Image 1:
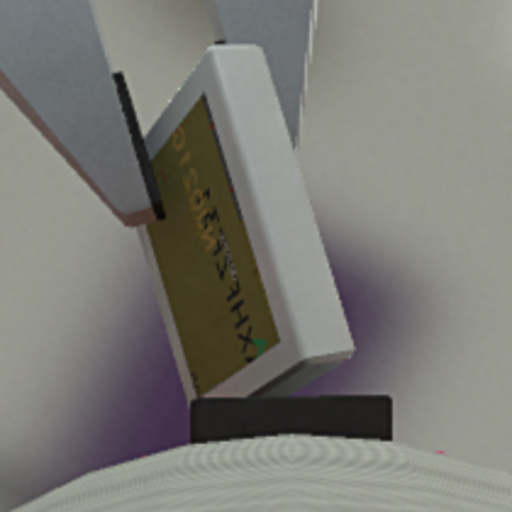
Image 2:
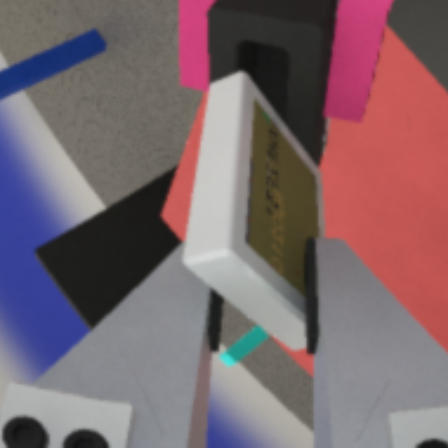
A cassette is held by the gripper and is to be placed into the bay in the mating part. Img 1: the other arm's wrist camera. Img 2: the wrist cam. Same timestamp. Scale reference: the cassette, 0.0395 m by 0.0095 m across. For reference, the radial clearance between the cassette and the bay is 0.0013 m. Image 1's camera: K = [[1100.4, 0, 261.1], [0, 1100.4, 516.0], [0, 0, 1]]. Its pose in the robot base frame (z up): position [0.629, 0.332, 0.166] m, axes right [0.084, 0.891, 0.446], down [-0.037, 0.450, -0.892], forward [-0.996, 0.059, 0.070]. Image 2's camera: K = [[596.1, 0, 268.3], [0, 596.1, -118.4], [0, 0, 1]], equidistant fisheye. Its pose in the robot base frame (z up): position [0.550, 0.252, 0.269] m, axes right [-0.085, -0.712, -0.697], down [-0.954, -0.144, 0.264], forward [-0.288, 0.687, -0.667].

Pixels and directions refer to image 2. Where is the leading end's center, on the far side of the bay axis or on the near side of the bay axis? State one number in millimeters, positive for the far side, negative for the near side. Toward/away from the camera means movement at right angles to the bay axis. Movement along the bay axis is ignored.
0.1
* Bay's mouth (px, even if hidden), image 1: (291, 421)
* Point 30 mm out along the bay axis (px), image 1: (288, 233)
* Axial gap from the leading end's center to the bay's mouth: 3.9 mm
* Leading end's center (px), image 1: (270, 398)
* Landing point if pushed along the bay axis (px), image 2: (273, 121)
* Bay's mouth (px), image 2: (261, 115)
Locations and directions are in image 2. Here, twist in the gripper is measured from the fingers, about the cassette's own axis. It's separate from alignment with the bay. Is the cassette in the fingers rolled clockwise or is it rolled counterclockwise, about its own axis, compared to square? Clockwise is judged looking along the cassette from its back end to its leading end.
Counterclockwise
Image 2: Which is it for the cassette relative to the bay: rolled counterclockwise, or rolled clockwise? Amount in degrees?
Counterclockwise, 30°
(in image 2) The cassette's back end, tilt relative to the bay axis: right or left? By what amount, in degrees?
Right, 16°
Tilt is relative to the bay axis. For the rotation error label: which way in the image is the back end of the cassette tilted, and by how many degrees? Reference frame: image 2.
Right, 16°
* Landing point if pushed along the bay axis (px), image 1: (270, 423)
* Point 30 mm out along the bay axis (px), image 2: (216, 202)
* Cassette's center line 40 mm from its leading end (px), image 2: (265, 270)
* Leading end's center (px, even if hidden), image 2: (269, 131)
